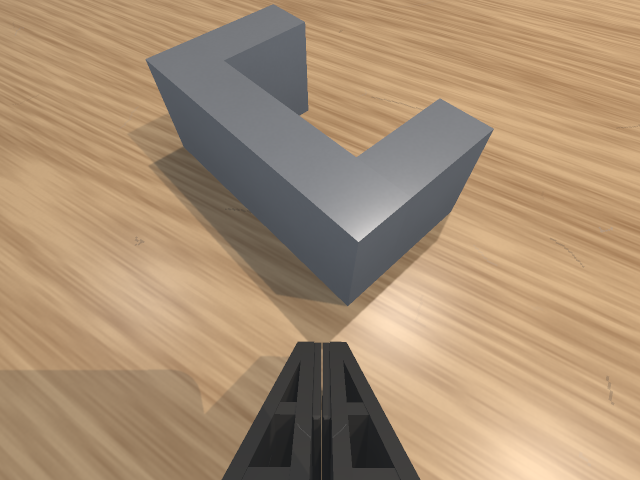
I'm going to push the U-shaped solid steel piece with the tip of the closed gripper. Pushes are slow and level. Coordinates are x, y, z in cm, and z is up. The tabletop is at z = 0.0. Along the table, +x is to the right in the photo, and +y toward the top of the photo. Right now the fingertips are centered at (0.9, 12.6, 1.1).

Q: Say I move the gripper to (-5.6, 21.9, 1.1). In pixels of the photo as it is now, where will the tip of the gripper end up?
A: (138, 97)

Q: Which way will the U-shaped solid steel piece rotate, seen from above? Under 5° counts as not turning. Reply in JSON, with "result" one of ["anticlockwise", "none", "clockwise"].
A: {"result": "none"}
